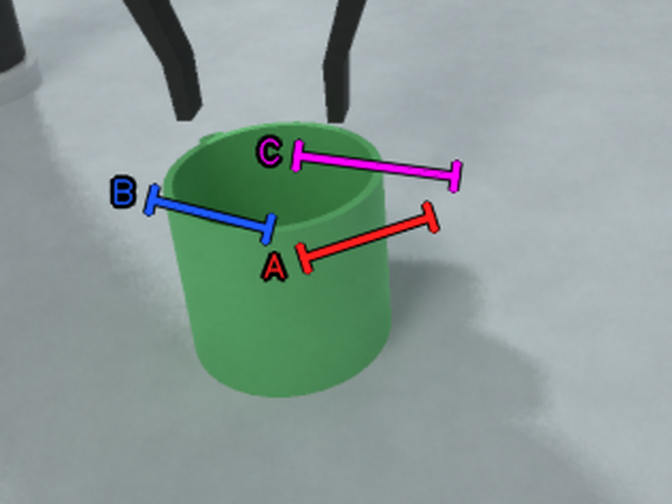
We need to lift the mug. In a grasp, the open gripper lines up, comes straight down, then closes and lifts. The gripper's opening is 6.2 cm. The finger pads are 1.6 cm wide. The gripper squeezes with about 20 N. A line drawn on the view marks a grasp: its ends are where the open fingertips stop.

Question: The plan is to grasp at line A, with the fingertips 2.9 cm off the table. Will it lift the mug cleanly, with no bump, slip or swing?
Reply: Yes
